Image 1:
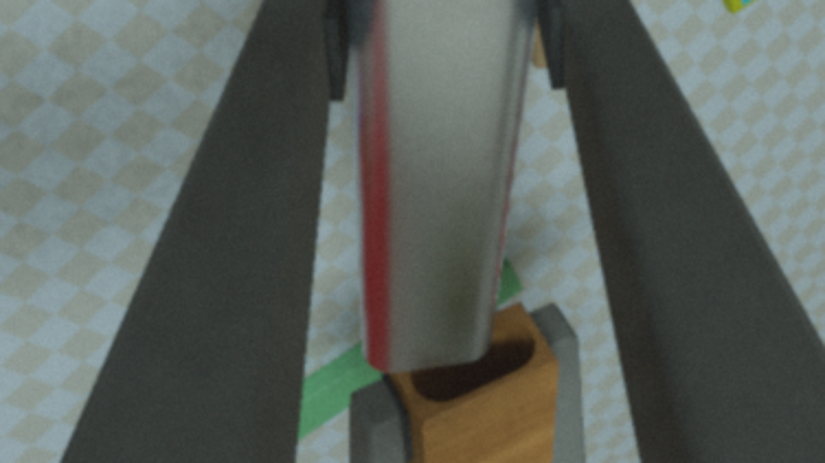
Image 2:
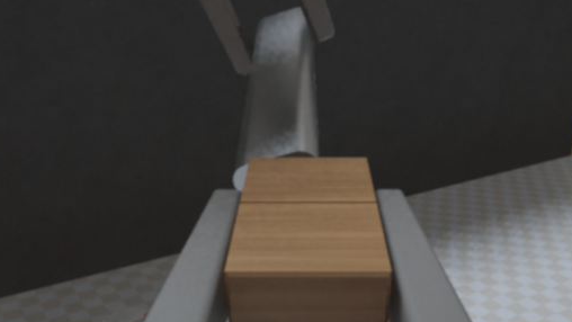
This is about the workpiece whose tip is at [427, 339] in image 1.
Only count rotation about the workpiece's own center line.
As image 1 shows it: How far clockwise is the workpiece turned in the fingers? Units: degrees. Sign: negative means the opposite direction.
-6

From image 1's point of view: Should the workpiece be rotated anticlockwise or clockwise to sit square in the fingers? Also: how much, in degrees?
6° clockwise

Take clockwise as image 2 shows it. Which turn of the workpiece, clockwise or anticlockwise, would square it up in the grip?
anticlockwise

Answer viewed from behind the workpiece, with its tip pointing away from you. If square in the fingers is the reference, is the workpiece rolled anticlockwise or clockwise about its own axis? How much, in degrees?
6° anticlockwise
